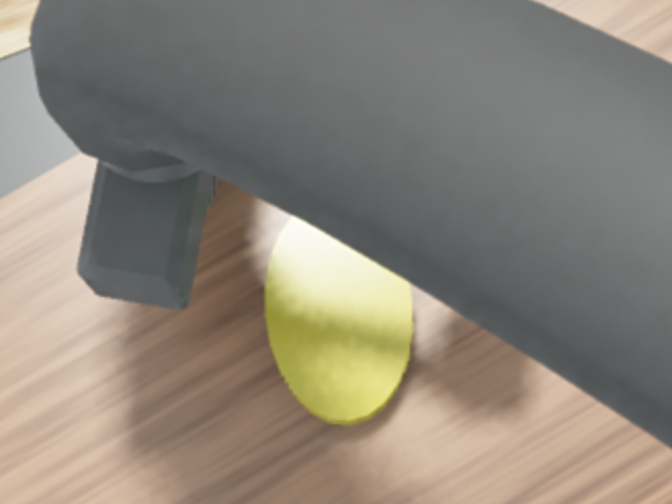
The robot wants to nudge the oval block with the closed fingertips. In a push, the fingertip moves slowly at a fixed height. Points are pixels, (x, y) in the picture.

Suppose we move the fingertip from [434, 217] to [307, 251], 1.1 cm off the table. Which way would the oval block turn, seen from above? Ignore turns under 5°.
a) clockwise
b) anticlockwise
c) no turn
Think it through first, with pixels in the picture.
In the picture, it goes mostly left.
The center of mass is at [339, 311].
The push's line passes above the center of mass.
Pushing left, above the center of mass, turns it counterclockwise.
Answer: b
